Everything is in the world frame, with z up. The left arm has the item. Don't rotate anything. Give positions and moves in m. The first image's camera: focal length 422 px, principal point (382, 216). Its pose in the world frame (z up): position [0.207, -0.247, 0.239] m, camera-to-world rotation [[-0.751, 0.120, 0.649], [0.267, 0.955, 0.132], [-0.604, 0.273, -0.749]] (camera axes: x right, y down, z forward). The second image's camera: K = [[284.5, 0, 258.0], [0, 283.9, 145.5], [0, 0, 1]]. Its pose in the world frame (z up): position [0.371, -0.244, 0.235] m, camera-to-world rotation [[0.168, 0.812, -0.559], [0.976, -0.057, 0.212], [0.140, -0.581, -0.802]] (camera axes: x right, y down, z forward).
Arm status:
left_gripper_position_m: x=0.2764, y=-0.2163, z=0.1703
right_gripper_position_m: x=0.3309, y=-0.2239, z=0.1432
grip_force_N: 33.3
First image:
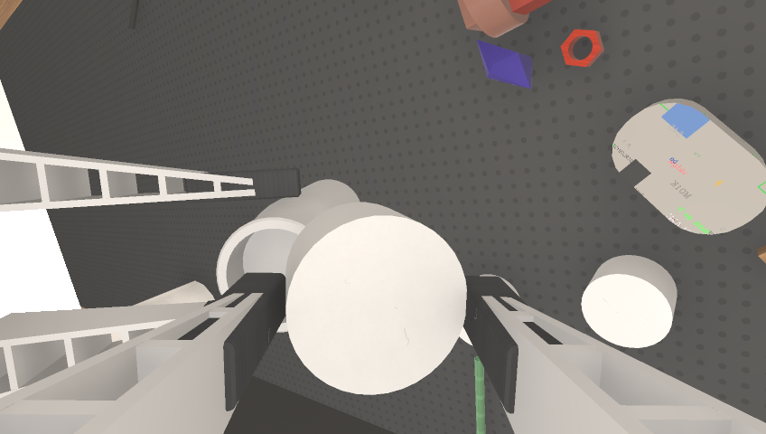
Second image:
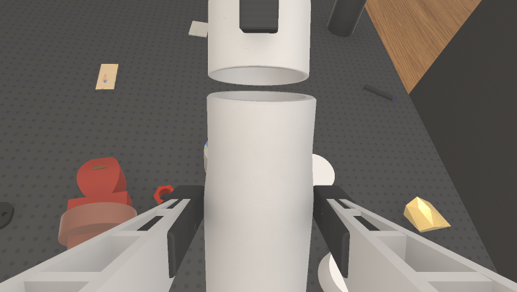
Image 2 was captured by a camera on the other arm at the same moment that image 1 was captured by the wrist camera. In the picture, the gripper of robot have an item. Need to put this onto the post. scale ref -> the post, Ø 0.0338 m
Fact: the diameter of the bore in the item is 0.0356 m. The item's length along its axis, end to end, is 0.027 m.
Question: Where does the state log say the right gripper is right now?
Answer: x=0.3309, y=-0.2239, z=0.1432
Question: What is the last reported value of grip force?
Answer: 33.3 N
